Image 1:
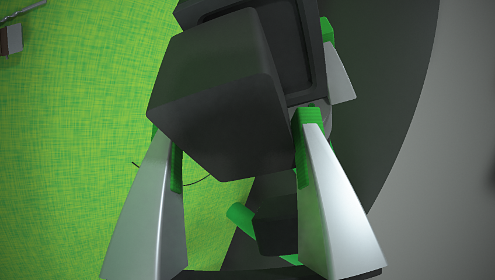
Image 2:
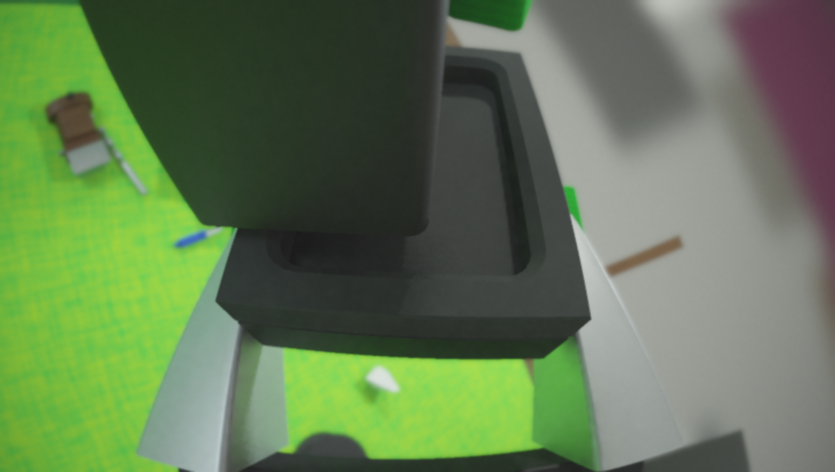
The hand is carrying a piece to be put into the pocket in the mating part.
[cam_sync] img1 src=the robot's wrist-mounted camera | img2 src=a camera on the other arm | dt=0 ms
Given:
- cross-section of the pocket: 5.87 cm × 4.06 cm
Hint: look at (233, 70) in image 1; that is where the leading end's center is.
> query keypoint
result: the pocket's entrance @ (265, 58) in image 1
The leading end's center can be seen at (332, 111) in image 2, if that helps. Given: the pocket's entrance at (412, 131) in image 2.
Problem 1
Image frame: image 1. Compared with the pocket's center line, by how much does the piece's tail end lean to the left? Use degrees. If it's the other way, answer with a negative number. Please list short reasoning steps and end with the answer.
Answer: Leading end at (233, 70)
30 mm back along its center line: (235, 121)
If it were straight, that would be at (235, 121)
The difference has a component of 0.0 px to the right
At about 2.67 px/mm, that's 0.0 / 2.67 = 0.0 mm
Its tail end leans asin(0.0 / 30) = 0° that way
Answer: 0
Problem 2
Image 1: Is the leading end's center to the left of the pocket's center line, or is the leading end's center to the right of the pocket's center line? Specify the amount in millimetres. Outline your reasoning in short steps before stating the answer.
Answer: Leading end at (233, 70), pocket at (265, 58)
Gap along the axis ≈ 3.6 mm
Pushed straight in, it lands at (233, 66)
Its miss has a component of 32.7 px to the left
Scale that way ≈ 2.13 px/mm
Offset = 32.7 / 2.13 = 15.4 mm
Answer: 15.4 mm left
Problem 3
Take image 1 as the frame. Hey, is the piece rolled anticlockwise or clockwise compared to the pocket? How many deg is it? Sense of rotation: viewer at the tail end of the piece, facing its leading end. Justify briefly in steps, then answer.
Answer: Across its leading end, its midline runs from (197, 82) to (273, 59)
Matched to the pocket, that would run from (197, 82) to (273, 59)
So it's rolled about 0°
Answer: 0°
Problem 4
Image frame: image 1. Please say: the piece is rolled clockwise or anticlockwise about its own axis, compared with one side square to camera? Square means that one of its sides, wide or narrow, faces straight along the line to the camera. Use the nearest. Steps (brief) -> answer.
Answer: Across its leading end, its midline runs from (197, 82) to (273, 59)
Square to the camera, that would run from (193, 73) to (274, 70)
So it's rolled about 20° anticlockwise
Answer: Anticlockwise
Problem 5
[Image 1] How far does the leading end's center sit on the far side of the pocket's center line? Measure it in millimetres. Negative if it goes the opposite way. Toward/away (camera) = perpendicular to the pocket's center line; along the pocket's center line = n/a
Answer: 2.1
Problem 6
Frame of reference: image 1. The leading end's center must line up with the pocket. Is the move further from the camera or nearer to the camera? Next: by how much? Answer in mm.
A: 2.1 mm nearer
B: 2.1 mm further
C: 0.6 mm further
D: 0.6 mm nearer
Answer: A
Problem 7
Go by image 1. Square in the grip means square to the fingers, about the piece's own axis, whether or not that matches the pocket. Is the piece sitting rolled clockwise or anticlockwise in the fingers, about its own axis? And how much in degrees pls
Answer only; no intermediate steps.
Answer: 20° anticlockwise
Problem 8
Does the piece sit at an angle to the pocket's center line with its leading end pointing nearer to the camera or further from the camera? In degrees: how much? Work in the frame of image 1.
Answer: 0°
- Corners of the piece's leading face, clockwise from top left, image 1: (167, 38), (254, 4), (285, 98), (220, 116)
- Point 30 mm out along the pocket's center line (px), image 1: (275, 105)
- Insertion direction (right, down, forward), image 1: [-0.07, -0.82, 0.57]
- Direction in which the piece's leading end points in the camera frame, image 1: [-0.07, -0.82, 0.57]
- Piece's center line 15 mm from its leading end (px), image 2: (323, 43)
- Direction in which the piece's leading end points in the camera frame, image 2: [-0.03, 0.57, 0.82]
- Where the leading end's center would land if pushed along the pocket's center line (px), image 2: (335, 125)
